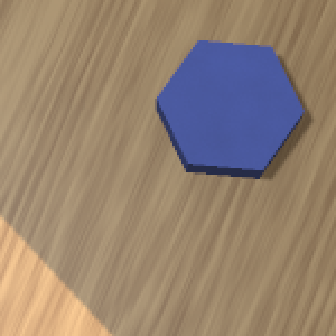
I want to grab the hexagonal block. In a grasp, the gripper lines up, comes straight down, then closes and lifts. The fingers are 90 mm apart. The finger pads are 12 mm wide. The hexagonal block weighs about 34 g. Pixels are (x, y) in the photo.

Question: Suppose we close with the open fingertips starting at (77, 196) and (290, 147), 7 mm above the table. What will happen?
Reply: A finger hits the hexagonal block on the way in.
